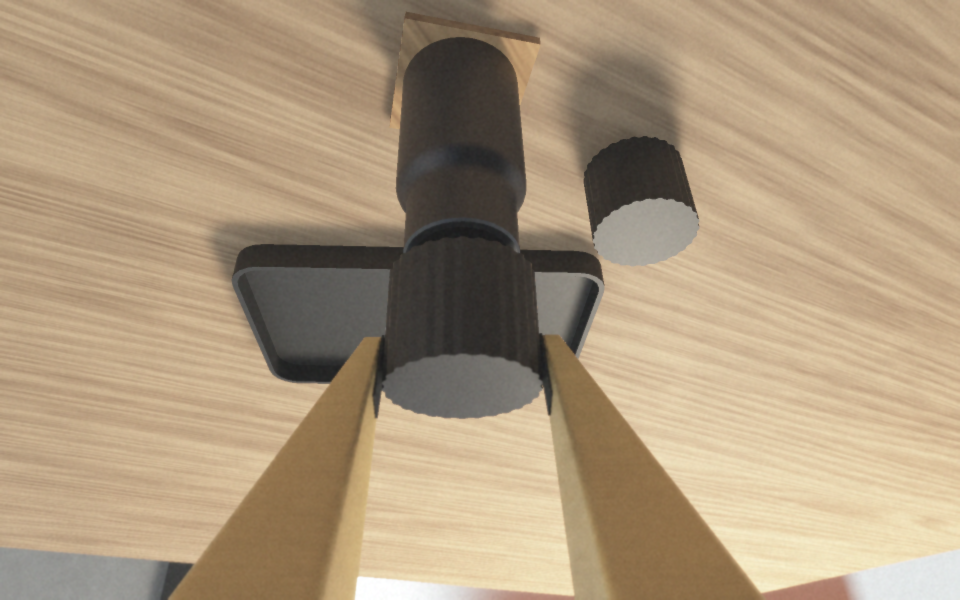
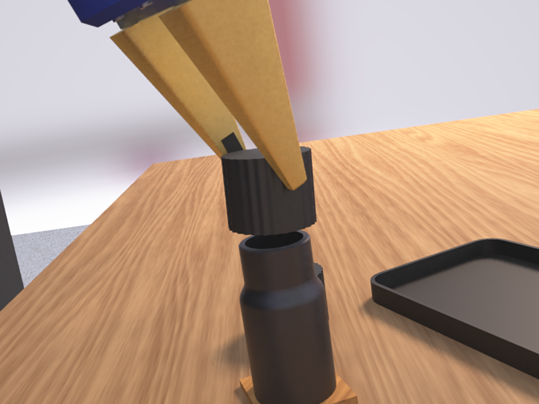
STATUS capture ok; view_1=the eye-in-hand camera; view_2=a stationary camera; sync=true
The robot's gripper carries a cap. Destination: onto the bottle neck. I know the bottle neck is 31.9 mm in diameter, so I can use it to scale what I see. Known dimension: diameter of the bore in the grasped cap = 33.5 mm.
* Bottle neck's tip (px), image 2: (274, 239)
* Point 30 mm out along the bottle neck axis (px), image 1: (462, 354)
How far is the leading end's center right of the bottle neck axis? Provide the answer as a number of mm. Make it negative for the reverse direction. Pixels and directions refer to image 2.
0.3
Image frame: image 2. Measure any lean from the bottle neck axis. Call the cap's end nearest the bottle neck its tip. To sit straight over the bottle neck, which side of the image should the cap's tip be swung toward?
Right
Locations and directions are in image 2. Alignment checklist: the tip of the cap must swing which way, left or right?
right
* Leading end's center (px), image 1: (462, 280)
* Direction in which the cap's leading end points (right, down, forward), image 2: [0.09, 0.98, 0.20]
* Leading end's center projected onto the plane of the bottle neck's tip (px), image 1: (462, 259)
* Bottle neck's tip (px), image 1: (461, 258)
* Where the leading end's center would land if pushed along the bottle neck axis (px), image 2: (274, 239)
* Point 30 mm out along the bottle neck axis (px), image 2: (264, 172)
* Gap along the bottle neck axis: 7.1 mm
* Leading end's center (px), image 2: (272, 223)
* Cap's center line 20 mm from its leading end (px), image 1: (462, 347)
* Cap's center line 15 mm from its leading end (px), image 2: (269, 190)
